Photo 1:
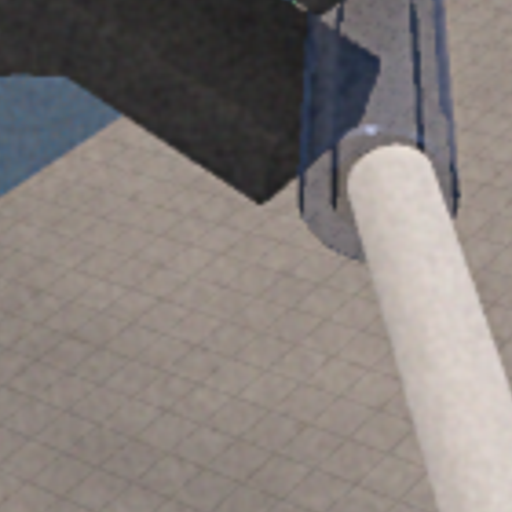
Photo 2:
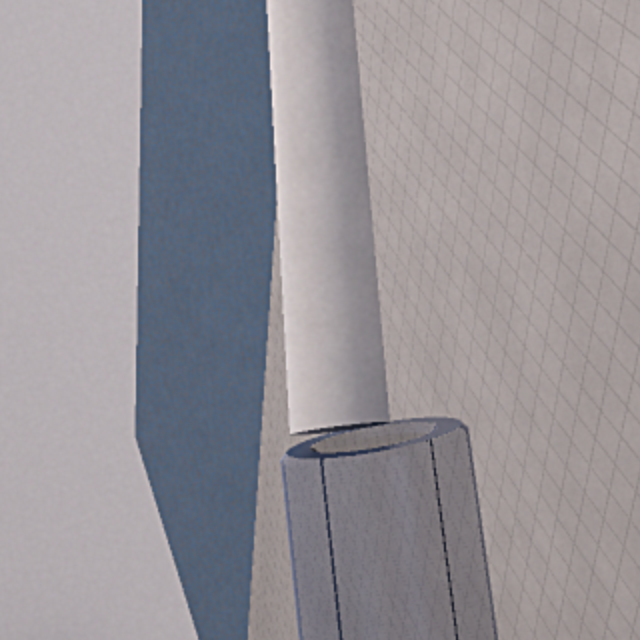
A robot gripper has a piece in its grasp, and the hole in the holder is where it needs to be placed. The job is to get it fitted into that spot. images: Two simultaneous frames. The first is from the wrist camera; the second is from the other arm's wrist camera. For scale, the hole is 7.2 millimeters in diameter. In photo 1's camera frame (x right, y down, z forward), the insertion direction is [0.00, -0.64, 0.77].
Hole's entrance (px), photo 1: [378, 198]
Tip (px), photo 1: [390, 181]
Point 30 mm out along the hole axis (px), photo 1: [381, 469]
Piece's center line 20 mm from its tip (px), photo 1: [448, 365]
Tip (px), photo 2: [340, 428]
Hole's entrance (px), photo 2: [374, 436]
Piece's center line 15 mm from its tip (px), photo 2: [324, 198]
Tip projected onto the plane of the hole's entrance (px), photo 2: [341, 441]
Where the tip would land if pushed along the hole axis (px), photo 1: [390, 175]

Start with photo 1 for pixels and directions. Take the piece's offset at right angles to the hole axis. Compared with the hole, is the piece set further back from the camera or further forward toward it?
Further forward

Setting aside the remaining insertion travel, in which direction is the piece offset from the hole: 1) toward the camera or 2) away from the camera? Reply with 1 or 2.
1

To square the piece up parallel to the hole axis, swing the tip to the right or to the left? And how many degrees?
10° right

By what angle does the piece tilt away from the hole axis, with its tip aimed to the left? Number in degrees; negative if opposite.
10

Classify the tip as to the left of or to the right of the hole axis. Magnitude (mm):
1 mm right

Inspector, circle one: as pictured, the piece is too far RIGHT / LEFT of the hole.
Right

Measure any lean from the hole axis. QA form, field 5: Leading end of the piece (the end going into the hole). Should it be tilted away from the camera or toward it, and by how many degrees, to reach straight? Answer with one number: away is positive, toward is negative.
5°

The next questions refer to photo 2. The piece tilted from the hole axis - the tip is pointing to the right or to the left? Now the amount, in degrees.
3° left
